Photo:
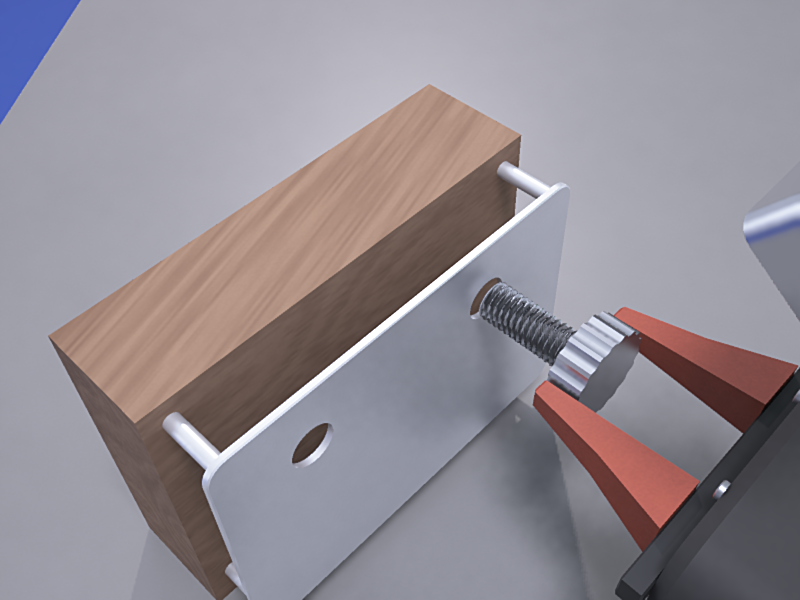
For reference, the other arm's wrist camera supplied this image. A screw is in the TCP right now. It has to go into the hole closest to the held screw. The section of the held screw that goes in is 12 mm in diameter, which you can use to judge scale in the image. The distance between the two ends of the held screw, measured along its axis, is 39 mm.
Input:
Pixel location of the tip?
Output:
(491, 299)
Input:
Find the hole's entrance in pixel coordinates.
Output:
(486, 298)
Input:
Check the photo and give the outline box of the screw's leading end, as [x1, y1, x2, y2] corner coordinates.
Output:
[478, 281, 505, 316]
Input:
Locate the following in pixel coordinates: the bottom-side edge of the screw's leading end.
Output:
(480, 316)
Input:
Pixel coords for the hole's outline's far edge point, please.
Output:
(494, 303)
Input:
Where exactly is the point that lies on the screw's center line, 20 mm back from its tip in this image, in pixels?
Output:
(548, 338)
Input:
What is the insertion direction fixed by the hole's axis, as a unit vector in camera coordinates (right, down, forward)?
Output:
[-0.71, -0.51, 0.47]
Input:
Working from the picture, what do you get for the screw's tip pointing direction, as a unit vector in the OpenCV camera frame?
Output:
[-0.71, -0.52, 0.48]
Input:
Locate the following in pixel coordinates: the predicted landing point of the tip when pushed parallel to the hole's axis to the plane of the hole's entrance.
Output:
(487, 296)
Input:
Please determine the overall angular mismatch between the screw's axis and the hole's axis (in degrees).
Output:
0°
